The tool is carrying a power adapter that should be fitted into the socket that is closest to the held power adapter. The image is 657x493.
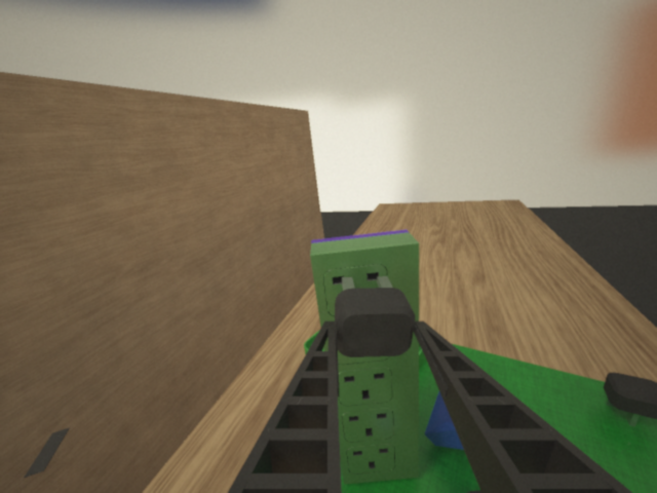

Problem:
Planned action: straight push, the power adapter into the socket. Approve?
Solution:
No. Swing the power adapter's tail end 2.7° toward the viewer, pivoting on its leading end. Roll it 6.4° anticlockwise, as seen from its tail end. Move the power adapter 4.2 mm to the left. Then slide it straight in.
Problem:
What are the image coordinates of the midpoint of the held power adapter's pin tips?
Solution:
[363, 292]
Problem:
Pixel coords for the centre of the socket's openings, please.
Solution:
[356, 291]
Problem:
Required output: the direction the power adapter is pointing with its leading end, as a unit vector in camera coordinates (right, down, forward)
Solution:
[-0.04, -0.39, 0.92]
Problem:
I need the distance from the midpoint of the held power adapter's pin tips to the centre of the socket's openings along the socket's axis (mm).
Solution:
2.2 mm
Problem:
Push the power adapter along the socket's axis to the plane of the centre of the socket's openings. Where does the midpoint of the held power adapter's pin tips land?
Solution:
[363, 290]
